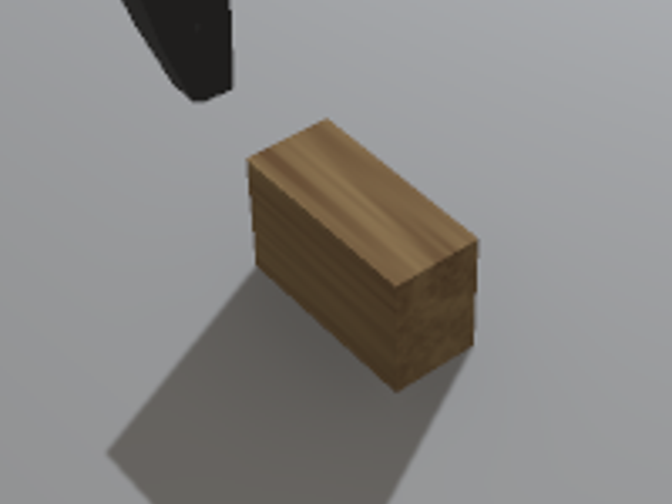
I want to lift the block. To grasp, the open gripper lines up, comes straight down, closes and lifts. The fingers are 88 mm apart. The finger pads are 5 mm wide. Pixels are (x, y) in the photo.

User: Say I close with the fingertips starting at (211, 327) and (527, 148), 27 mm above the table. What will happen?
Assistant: It's held firmly, and lifts cleanly.
